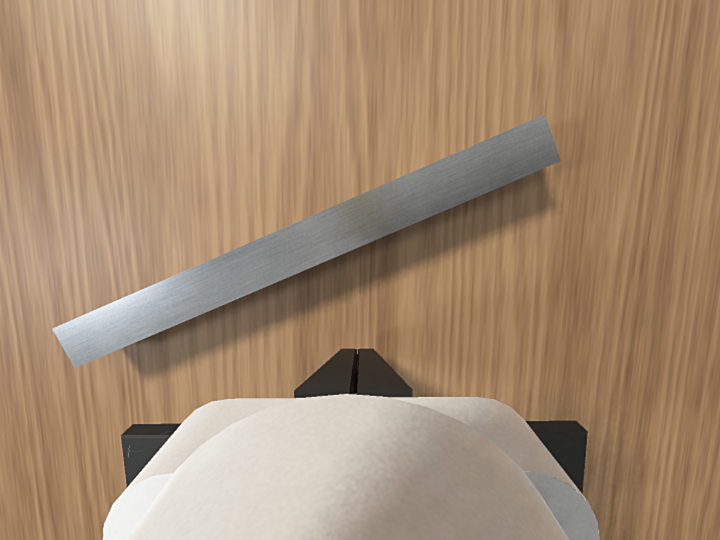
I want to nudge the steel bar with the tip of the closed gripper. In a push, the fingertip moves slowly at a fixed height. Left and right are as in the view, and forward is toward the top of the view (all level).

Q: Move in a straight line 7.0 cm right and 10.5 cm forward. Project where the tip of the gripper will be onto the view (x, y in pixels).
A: [530, 110]

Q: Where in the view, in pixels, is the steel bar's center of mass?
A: [302, 244]

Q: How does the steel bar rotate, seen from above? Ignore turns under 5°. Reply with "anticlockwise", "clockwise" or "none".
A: anticlockwise

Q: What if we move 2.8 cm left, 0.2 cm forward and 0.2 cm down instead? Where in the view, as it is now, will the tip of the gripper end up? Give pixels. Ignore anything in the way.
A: [294, 352]

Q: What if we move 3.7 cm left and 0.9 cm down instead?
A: [278, 351]

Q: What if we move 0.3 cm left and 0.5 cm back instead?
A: [350, 369]
